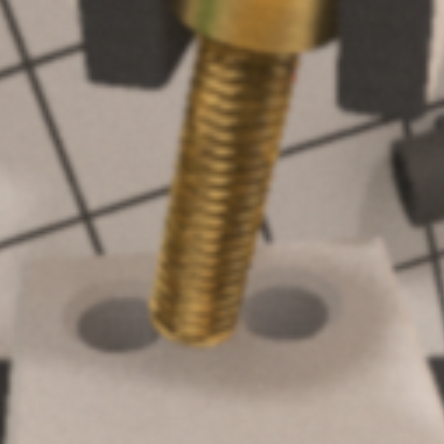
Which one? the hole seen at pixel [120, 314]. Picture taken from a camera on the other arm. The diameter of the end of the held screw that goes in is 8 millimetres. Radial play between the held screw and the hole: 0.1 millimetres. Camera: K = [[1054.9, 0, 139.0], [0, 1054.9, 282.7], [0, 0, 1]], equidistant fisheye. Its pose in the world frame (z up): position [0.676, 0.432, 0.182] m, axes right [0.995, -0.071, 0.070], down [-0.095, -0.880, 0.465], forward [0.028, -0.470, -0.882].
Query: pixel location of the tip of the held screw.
[192, 319]

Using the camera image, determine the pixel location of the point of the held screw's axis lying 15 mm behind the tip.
[222, 178]

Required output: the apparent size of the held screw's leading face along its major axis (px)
87

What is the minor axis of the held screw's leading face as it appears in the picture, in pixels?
56

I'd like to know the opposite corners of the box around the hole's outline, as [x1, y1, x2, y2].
[75, 286, 165, 343]

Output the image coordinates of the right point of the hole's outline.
[165, 311]

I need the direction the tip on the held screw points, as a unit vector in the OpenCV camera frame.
[-0.13, 0.77, 0.63]

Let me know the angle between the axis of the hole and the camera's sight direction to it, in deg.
50.8

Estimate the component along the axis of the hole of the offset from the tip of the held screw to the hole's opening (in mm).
1

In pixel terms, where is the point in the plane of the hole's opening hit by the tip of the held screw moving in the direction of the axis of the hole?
[192, 327]

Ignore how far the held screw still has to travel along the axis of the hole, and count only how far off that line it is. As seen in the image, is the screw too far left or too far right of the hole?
Too far right

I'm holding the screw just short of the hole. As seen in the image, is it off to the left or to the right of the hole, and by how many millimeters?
To the right, 6 mm

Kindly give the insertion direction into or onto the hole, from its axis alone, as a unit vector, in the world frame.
[0.00, -0.99, -0.17]

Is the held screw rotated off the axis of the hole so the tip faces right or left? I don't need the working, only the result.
left

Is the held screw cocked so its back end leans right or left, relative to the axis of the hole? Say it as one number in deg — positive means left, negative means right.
-10.6

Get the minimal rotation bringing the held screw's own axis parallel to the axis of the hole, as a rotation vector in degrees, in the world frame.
[-3, -2, 10]

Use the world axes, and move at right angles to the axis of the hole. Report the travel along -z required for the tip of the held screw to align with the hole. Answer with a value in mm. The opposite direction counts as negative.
3

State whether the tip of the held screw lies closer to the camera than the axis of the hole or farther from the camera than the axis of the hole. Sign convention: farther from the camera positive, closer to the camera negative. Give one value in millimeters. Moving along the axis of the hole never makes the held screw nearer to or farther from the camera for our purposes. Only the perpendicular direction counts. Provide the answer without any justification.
-3

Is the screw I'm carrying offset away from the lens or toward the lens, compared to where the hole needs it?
It's offset toward the lens.

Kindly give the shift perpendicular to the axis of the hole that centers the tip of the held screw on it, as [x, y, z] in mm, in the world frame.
[-6.2, 0.5, -2.9]

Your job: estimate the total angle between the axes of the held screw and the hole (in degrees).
10.8
